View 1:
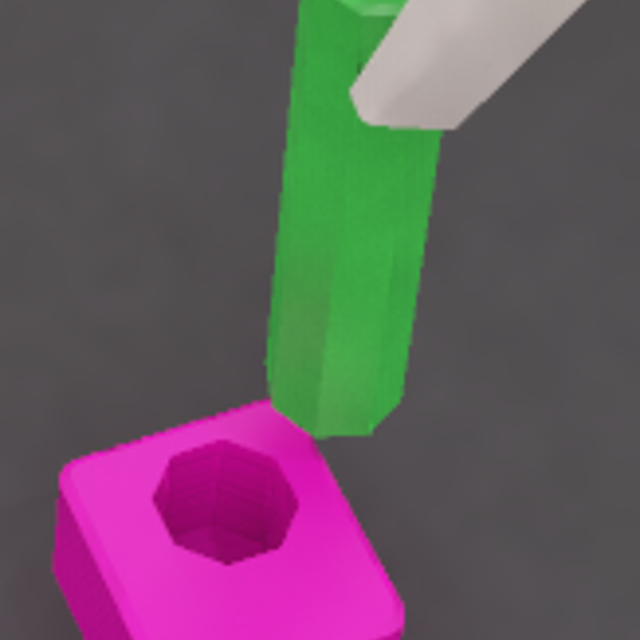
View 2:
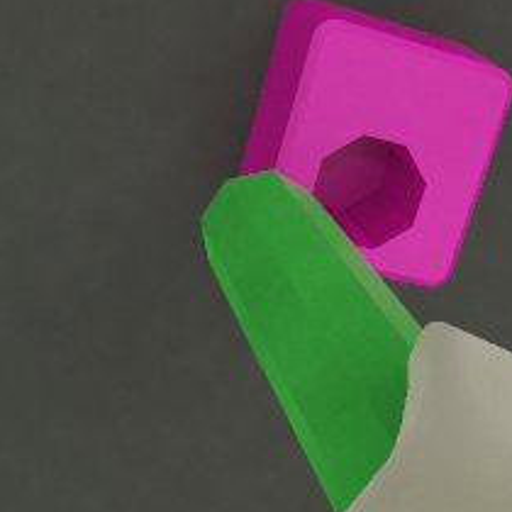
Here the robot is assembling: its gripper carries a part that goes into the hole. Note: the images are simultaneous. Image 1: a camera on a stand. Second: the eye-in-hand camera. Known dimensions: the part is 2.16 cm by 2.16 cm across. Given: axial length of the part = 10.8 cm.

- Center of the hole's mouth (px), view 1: (225, 501)
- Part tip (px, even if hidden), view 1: (332, 385)
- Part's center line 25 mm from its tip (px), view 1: (343, 297)
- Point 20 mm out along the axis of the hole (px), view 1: (235, 432)
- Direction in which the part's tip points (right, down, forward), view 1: [0.01, 0.68, 0.73]
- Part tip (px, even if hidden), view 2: (259, 226)
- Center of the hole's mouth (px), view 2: (368, 193)
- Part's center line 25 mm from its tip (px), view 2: (291, 275)
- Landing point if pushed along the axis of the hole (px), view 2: (249, 209)
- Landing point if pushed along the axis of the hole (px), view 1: (326, 420)
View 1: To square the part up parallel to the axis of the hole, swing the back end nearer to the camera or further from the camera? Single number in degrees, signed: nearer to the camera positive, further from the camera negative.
-1.1
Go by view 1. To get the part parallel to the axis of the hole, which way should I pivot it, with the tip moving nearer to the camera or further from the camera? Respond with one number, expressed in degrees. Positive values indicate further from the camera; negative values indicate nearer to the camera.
-1.1
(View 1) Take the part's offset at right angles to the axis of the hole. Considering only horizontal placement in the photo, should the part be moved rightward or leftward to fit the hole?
It should be moved leftward.
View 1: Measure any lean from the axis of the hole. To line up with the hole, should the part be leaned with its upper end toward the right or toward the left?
Its upper end should be leaned toward the right.
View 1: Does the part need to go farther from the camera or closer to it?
Closer to the camera, by 20 mm.
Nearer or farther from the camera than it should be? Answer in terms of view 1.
farther
